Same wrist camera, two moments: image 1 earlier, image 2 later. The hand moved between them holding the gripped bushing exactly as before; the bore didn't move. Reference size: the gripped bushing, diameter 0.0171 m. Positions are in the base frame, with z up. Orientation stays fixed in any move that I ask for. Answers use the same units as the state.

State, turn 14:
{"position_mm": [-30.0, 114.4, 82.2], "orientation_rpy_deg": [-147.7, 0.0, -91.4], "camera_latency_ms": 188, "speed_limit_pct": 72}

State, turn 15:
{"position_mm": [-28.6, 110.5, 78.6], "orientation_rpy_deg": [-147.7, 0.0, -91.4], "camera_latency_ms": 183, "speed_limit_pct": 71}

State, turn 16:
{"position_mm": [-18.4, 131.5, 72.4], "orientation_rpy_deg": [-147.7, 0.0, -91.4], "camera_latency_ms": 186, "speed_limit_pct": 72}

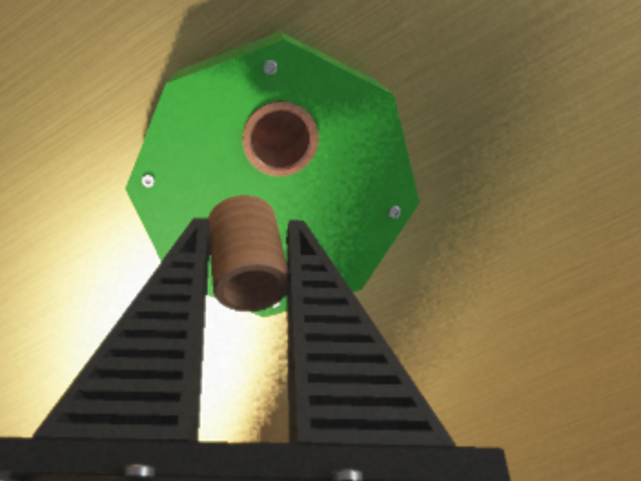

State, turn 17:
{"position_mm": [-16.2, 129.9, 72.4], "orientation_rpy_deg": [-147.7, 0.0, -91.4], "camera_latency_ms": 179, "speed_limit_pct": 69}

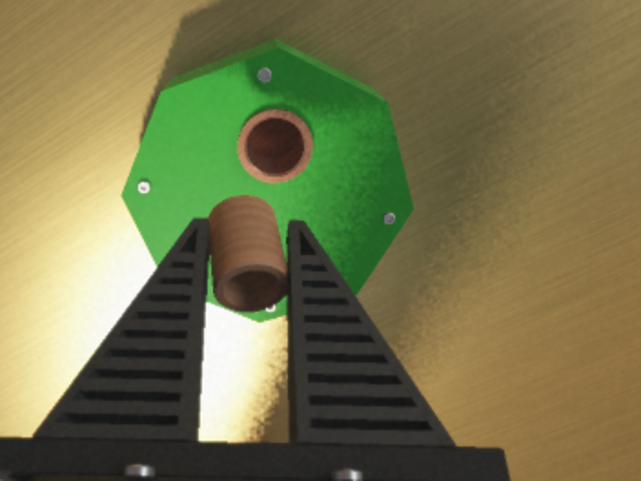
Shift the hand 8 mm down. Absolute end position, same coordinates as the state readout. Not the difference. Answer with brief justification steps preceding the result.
Now at [-16.2, 129.9, 72.4]
Move by [0.0, 0.0, -8.0]
x: -16.2 + 0.0 = -16.2
y: 129.9 + 0.0 = 129.9
z: 72.4 - 8.0 = 64.4
So: [-16.2, 129.9, 64.4]
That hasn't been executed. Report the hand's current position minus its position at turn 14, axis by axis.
[13.8, 15.5, -9.8]
